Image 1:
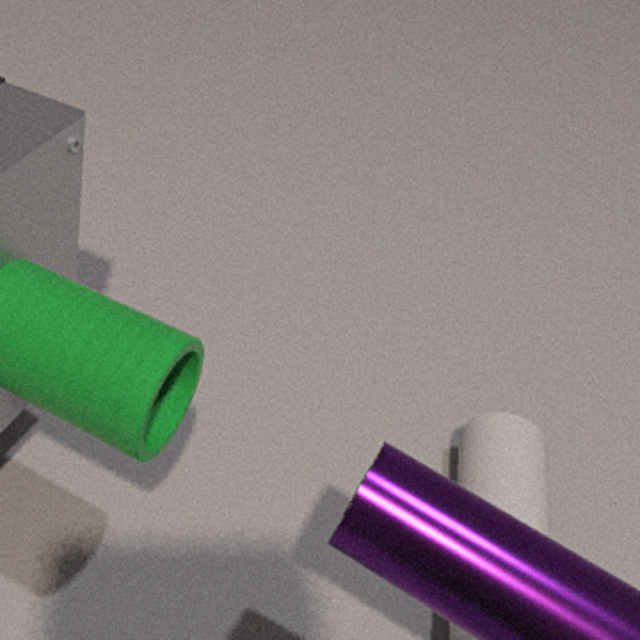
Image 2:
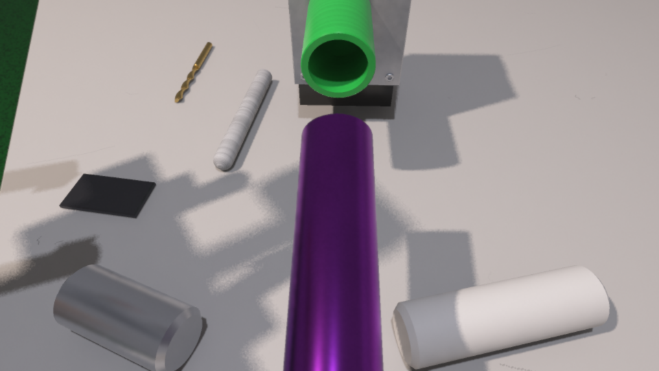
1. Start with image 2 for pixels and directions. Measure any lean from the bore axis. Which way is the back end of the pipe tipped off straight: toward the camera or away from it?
The back end is tipped away from the camera.
